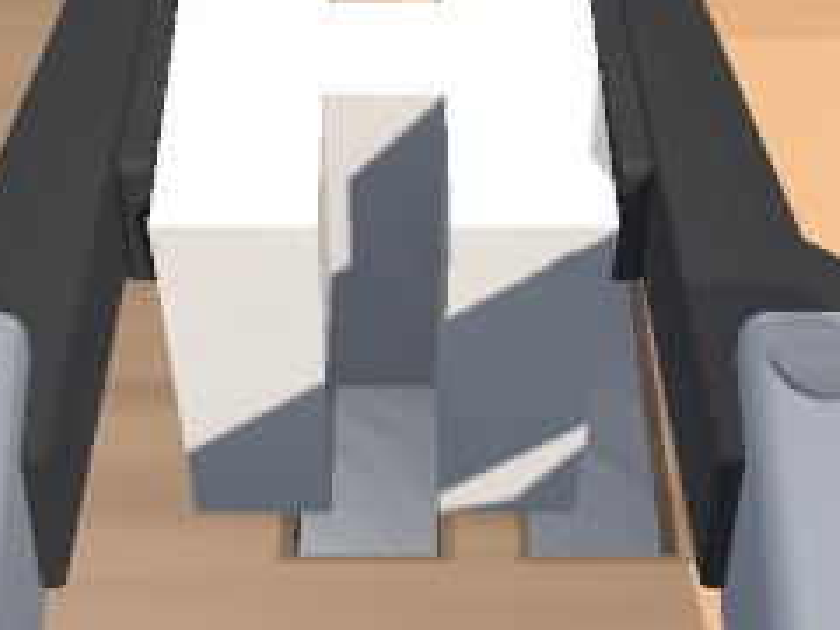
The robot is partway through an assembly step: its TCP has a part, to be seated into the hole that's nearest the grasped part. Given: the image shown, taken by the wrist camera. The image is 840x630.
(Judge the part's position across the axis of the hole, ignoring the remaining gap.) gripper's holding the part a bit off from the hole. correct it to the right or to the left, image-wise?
to the right

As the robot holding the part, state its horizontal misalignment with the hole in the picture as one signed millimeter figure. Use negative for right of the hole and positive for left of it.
+7.2 mm
